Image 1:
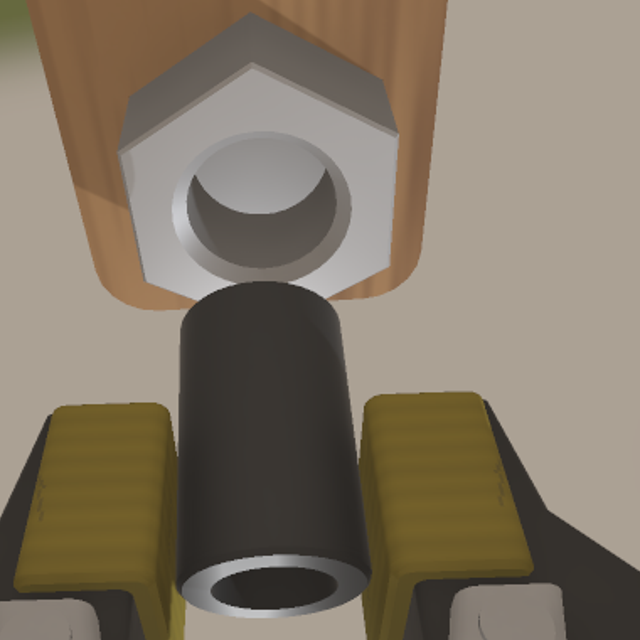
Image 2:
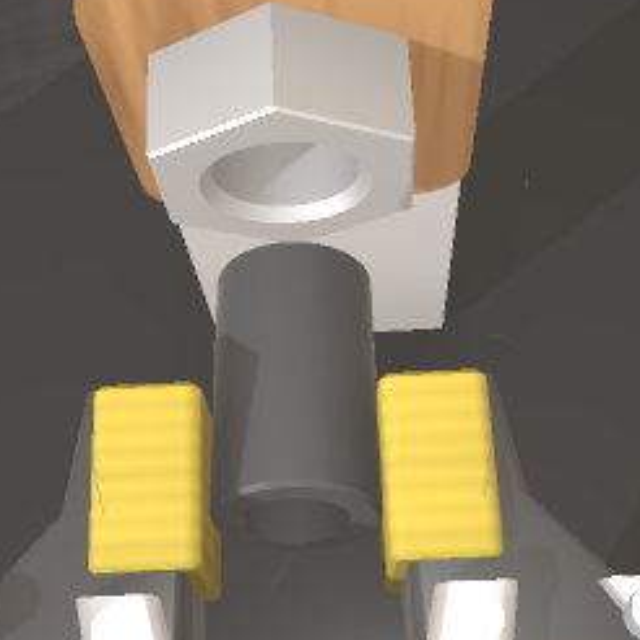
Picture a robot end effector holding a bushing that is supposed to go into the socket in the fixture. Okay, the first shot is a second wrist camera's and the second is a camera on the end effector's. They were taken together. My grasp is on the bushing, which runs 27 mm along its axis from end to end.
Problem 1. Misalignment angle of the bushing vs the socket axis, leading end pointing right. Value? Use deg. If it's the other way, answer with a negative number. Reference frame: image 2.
+1.4
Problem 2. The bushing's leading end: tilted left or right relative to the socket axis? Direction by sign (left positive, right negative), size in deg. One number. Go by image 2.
-1.4
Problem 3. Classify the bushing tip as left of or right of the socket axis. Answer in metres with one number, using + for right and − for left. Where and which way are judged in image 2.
0.000
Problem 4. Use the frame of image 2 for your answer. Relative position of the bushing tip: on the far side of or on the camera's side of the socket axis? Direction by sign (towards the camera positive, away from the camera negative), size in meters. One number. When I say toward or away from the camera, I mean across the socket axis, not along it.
+0.005
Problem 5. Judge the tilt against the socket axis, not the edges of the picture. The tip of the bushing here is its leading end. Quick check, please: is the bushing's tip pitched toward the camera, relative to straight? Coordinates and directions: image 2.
No
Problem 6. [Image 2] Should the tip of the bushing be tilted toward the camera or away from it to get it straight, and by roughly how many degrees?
Toward the camera, 11.2°
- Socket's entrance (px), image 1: (261, 215)
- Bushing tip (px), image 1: (260, 334)
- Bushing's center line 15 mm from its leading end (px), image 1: (267, 463)
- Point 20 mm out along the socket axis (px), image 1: (266, 332)
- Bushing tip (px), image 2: (294, 286)
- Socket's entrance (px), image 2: (286, 185)
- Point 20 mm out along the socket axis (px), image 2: (291, 346)
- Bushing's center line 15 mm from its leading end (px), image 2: (295, 410)
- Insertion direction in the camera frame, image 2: [-0.04, -0.92, 0.40]
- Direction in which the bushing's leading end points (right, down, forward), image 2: [-0.01, -0.82, 0.57]
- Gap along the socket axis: 0.015 m
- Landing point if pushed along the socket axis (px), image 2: (289, 165)
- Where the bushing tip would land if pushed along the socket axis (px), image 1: (257, 249)
